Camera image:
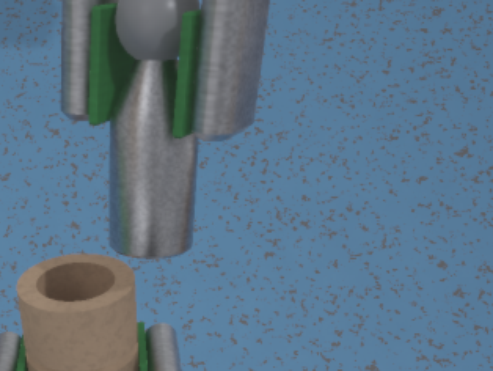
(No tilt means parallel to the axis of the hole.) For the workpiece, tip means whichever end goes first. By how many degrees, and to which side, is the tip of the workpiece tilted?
4° to the left

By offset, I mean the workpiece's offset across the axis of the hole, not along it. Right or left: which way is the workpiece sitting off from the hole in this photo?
right

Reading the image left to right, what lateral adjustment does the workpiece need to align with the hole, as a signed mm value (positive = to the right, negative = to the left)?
-13.1 mm

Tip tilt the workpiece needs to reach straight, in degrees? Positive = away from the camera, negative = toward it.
+8°

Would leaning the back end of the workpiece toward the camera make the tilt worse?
No

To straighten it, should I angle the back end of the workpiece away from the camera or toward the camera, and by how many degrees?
Toward the camera, 8 degrees

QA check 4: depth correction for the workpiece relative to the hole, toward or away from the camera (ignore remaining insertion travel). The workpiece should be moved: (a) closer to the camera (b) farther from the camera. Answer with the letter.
b

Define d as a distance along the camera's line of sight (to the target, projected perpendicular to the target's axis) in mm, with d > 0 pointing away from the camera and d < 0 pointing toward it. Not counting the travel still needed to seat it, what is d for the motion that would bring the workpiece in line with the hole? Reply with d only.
8.5

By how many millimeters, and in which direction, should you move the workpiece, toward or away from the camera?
8.5 mm away from the camera
